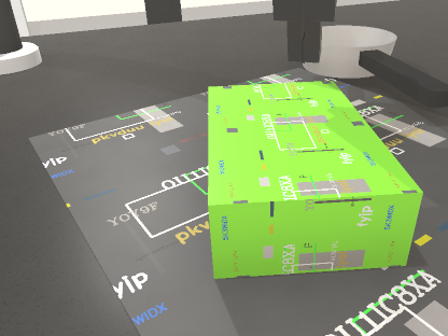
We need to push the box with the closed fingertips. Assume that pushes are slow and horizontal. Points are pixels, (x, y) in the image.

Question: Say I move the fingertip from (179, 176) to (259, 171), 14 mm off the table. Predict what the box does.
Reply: It slides along with almost no turn.
